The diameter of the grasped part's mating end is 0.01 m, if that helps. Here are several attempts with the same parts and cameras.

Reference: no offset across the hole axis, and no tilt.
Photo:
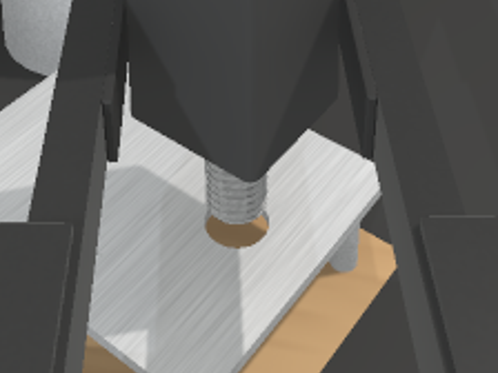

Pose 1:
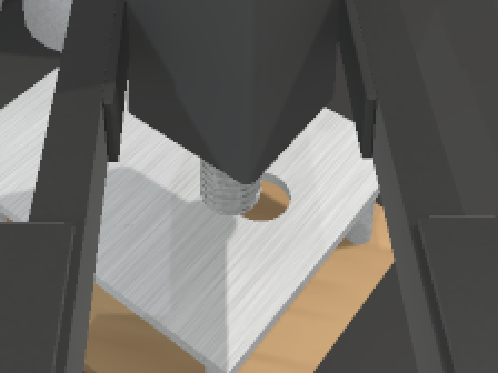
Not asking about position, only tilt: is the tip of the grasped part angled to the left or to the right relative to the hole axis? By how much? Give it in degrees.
left, 1°
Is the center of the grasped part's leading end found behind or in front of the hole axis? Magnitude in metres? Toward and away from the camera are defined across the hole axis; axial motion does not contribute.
in front, 0.005 m
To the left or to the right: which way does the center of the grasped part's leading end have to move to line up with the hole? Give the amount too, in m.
right, 0.005 m

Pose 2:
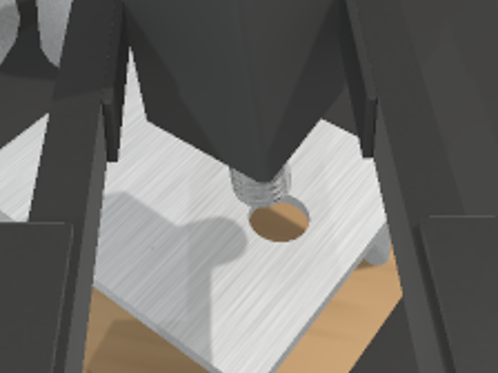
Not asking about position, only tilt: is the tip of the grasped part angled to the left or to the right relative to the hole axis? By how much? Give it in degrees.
right, 6°
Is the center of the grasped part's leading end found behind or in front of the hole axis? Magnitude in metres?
in front, 0.003 m
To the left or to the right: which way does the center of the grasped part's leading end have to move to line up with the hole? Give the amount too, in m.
right, 0.003 m

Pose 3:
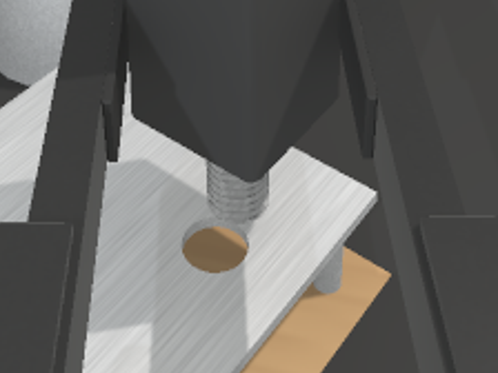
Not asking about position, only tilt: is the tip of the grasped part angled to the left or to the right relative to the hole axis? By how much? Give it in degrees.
0°
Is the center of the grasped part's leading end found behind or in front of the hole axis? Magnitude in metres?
behind, 0.005 m
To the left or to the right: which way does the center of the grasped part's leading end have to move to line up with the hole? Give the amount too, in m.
left, 0.004 m

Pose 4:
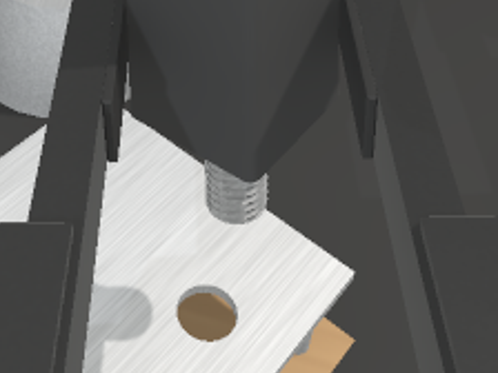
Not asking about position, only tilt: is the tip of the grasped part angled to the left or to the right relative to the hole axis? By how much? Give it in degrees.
right, 8°
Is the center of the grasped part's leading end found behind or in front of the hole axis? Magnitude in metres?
behind, 0.003 m
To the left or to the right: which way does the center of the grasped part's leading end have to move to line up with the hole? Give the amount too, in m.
left, 0.002 m

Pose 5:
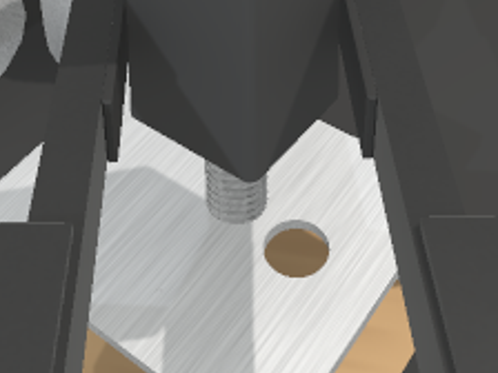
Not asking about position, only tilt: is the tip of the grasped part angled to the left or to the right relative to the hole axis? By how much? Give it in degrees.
left, 4°
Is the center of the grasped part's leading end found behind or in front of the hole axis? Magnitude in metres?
behind, 0.005 m
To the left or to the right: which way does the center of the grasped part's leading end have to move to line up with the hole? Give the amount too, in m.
right, 0.009 m

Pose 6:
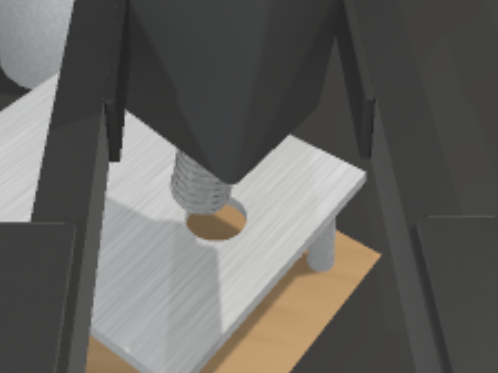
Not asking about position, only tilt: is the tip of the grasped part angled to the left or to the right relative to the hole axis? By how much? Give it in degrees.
left, 9°
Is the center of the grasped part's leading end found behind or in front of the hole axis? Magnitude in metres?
in front, 0.004 m
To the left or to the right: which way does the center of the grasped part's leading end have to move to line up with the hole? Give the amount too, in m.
right, 0.003 m
